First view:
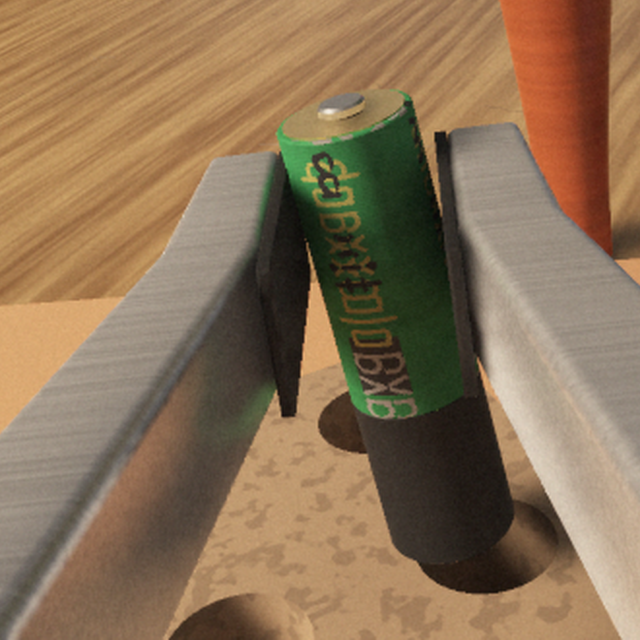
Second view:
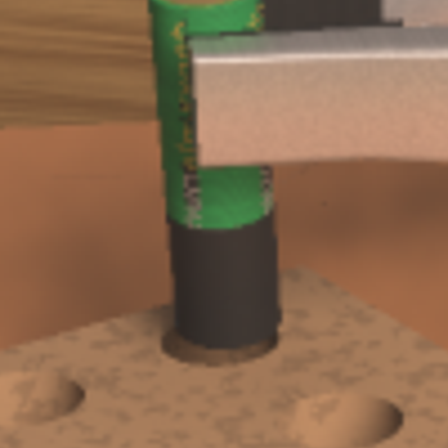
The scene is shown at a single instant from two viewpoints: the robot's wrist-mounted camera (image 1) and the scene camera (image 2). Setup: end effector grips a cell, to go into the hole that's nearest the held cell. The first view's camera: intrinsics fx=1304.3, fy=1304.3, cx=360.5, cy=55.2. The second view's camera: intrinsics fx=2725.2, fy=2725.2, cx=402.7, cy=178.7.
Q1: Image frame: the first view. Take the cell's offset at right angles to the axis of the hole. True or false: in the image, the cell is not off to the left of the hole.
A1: False

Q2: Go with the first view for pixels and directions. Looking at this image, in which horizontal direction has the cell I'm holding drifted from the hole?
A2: To the left.

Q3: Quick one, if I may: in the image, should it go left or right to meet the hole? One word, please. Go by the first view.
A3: right

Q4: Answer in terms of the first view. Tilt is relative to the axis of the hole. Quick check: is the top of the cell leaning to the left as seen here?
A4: Yes.

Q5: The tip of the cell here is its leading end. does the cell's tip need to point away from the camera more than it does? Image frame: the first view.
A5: yes

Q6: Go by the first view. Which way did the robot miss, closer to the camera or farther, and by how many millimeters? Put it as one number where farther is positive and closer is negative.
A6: -0.9 mm

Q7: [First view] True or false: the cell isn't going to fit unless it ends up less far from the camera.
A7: False
